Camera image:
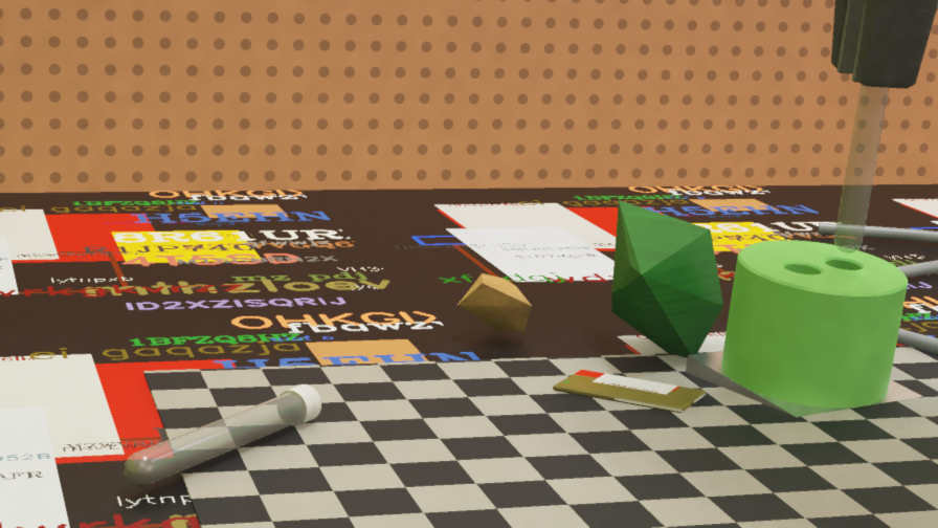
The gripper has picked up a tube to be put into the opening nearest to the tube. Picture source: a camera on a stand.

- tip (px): (846, 252)
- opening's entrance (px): (843, 263)
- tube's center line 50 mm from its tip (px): (872, 102)
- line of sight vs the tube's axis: 74 degrees
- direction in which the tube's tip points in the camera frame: [-0.10, 0.95, 0.31]
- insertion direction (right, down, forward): [-0.10, 0.95, 0.31]
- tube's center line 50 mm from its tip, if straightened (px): (871, 102)
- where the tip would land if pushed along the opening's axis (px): (844, 262)
